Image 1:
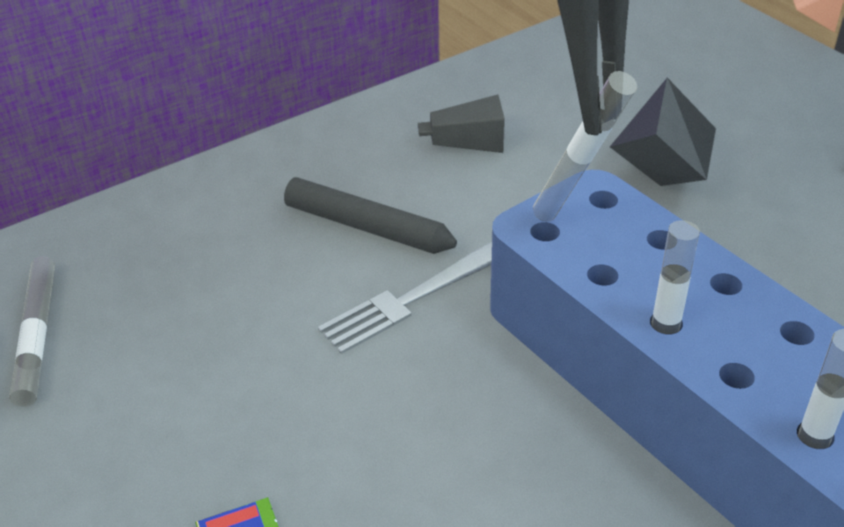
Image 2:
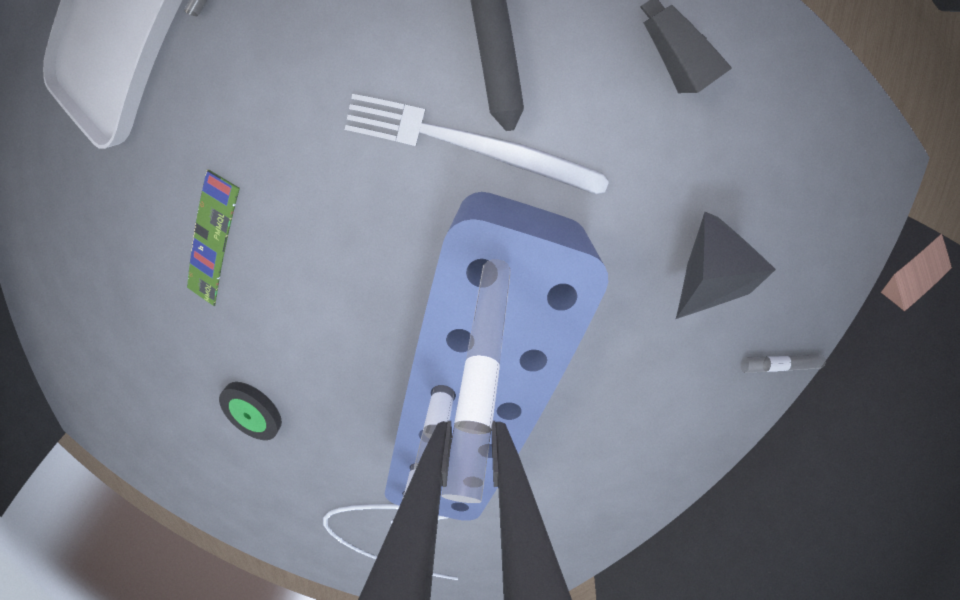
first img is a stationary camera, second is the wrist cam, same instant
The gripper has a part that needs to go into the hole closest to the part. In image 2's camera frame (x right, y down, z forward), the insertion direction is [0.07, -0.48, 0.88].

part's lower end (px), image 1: (544, 212)
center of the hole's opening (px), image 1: (545, 231)
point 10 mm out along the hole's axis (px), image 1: (546, 213)
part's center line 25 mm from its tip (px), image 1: (564, 178)
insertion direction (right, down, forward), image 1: [0.02, 0.74, 0.67]
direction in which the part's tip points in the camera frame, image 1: [-0.23, 0.50, 0.83]
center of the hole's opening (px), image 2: (481, 273)
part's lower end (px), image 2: (497, 268)
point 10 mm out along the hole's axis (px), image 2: (480, 284)
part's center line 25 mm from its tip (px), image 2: (489, 321)
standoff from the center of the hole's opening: 0.45 cm
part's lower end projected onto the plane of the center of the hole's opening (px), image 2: (497, 263)
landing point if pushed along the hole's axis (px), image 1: (543, 220)

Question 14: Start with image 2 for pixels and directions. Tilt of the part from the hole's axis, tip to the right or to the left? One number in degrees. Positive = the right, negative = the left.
2

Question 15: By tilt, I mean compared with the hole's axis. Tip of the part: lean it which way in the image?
Left

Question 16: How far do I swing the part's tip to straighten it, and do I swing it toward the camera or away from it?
22°, away from the camera

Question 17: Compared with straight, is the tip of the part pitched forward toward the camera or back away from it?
The tip is pitched forward toward the camera.

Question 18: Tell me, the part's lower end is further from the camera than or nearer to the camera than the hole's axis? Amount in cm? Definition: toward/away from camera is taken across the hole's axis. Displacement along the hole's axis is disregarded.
0.50 cm nearer
